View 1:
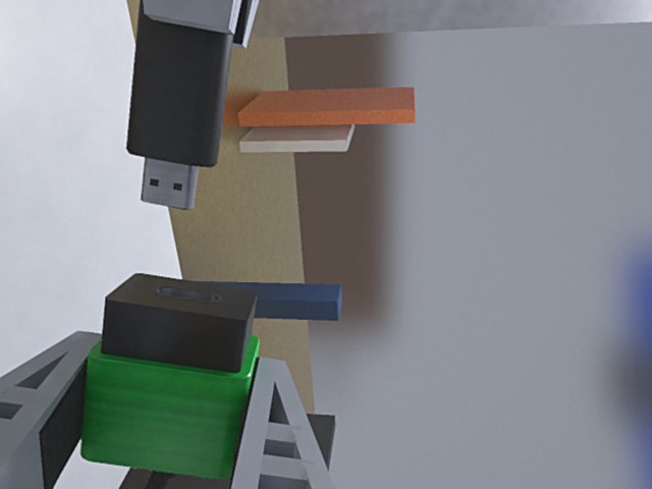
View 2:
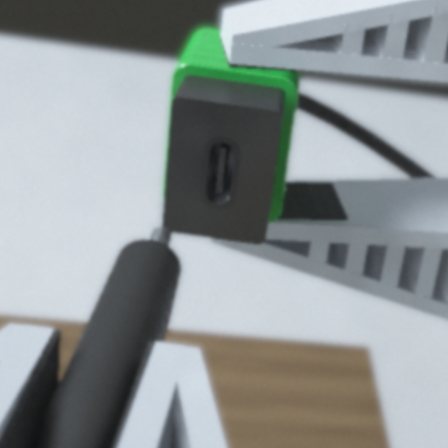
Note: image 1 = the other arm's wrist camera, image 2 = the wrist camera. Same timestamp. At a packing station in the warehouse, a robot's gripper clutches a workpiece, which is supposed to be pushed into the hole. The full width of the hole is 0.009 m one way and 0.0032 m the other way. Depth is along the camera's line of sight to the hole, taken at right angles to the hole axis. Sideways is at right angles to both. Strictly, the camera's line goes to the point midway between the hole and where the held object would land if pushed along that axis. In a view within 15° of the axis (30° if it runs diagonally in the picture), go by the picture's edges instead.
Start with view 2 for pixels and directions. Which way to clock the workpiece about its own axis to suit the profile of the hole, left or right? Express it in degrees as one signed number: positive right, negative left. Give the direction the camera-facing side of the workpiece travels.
-7
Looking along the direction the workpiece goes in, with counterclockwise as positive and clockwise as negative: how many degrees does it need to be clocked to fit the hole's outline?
7°
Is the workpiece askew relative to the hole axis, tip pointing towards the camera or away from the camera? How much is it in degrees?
0°
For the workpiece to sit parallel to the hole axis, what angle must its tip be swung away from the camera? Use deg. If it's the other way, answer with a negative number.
0
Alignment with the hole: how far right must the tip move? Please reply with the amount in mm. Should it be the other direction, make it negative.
4.0
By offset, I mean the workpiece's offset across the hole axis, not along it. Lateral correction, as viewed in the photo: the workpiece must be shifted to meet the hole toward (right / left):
Right
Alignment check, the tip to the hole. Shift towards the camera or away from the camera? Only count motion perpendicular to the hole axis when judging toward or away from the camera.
towards
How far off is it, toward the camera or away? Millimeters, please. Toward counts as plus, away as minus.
-6.7 mm
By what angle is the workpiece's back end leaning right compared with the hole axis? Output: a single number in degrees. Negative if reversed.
0
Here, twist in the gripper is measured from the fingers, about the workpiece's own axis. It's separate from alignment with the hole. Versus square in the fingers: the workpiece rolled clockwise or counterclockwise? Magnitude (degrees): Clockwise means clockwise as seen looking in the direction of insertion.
clockwise, 7°
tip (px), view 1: (166, 205)
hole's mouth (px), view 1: (187, 294)
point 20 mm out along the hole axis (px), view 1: (203, 160)
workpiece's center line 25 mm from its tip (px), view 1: (185, 35)
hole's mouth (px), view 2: (219, 173)
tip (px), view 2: (157, 254)
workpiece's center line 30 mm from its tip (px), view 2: (89, 433)
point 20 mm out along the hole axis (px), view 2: (194, 256)
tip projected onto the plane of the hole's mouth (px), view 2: (175, 206)
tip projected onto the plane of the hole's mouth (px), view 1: (158, 278)
